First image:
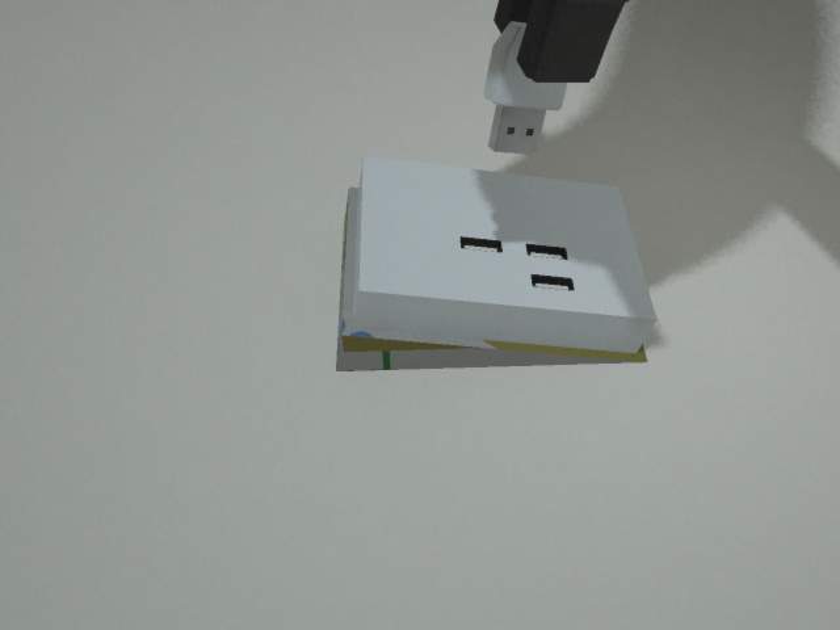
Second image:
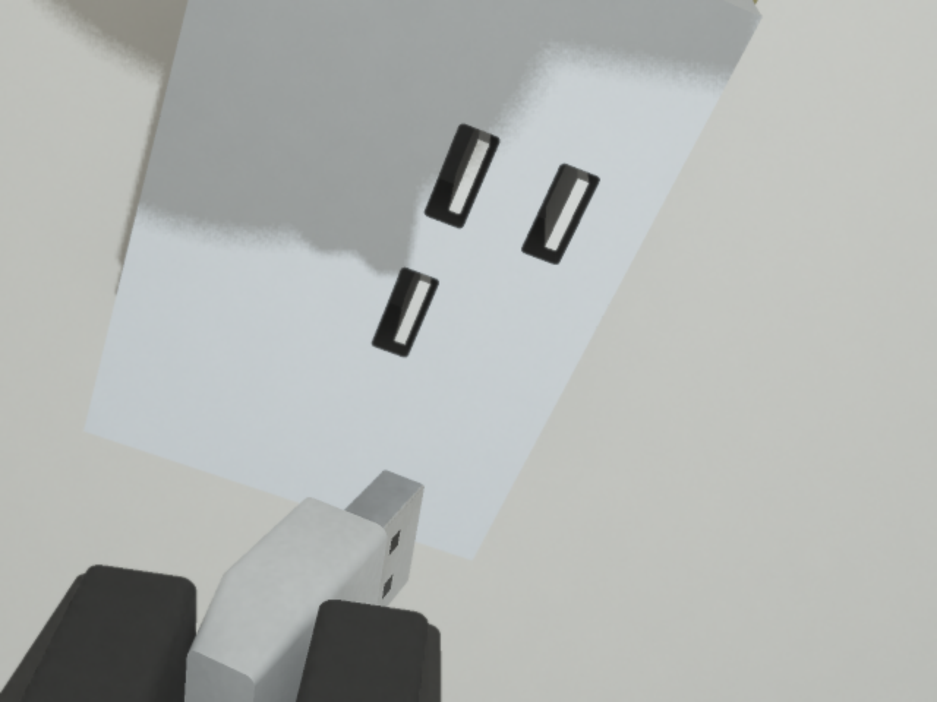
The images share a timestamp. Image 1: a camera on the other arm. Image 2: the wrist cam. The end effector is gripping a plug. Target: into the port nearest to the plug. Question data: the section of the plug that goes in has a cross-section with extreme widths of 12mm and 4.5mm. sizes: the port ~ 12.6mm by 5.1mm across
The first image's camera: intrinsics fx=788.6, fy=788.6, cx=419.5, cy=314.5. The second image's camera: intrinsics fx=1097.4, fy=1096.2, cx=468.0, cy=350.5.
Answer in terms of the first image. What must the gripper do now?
Tilt the plug's back end 5° right and 20° toward the camera, pivoting on its leading end. Twist it 13° clockwise, as seen from its back end. Move the plug 4.1 mm away from the camera. Then slide it straight in.
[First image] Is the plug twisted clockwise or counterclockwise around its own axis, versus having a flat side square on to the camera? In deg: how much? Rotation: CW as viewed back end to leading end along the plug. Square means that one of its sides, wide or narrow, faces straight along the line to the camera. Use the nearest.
counterclockwise, 27°
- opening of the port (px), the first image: (481, 244)
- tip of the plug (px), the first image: (511, 150)
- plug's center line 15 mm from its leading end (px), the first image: (524, 91)
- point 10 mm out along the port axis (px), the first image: (489, 219)
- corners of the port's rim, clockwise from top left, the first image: (459, 236), (501, 240), (502, 252), (460, 248)
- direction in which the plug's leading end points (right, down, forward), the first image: [-0.16, 0.87, 0.46]
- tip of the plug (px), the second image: (396, 525)
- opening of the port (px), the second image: (404, 313)
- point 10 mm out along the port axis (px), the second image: (395, 355)
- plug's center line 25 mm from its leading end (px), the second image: (256, 683)
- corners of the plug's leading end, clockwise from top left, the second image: (384, 467), (425, 483), (408, 581), (369, 565)
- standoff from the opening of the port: 37.3 mm
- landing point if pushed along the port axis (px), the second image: (431, 330)
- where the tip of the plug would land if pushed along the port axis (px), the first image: (478, 253)
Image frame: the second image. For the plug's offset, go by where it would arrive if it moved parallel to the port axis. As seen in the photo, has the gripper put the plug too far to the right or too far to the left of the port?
It has put it too far to the right.
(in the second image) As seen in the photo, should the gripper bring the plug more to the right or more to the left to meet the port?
It should bring it more to the left.
